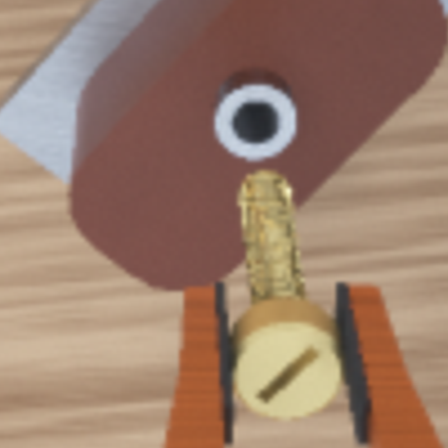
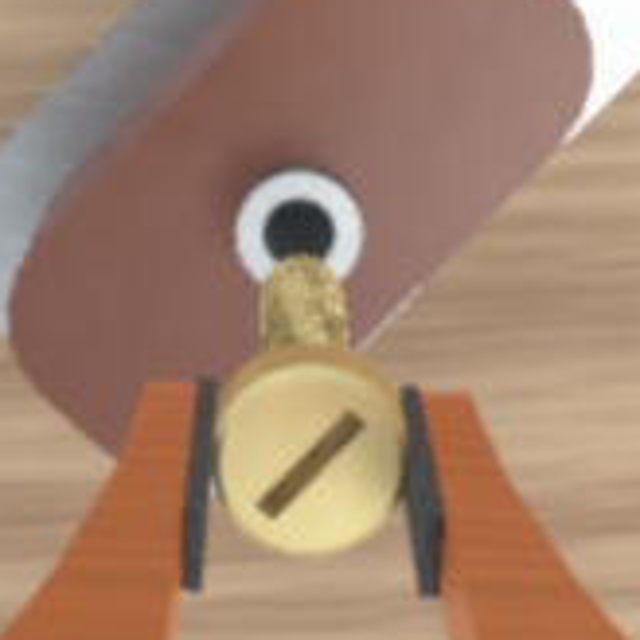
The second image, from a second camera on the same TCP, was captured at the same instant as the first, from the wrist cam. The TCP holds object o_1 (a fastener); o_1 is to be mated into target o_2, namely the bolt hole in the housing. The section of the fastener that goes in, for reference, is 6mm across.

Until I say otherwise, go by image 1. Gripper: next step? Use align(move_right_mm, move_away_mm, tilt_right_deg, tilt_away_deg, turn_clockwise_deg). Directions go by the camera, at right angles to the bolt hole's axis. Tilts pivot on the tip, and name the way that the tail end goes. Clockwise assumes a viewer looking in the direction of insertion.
align(0.0, 0.0, 0, 0, 0)
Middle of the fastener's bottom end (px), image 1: [264, 192]
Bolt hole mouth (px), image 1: [256, 122]
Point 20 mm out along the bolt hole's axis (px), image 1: [265, 196]
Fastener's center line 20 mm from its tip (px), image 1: [275, 280]
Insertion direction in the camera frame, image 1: [0.01, -0.48, 0.88]
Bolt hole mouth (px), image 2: [299, 234]
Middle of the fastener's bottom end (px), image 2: [302, 293]
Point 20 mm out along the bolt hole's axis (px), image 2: [302, 297]
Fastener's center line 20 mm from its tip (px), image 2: [306, 372]
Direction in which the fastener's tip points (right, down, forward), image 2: [-0.06, -0.16, 0.98]
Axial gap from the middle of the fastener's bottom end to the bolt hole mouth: 19 mm
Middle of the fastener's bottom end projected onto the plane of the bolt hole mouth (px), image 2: [299, 233]
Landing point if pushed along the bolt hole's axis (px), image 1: [256, 122]
